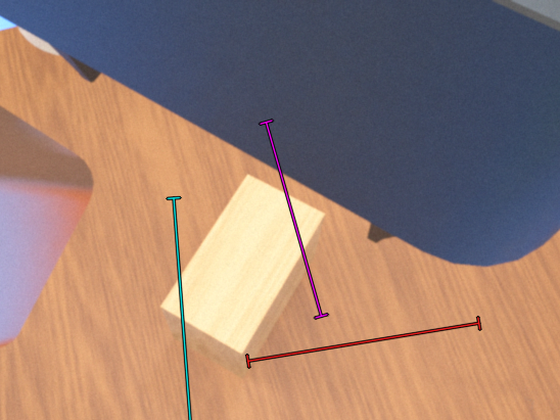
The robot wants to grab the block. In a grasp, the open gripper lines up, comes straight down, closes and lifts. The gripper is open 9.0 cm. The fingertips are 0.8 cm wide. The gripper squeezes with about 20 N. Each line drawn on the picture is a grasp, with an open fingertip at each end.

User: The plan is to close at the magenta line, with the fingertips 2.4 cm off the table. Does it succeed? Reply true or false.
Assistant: false
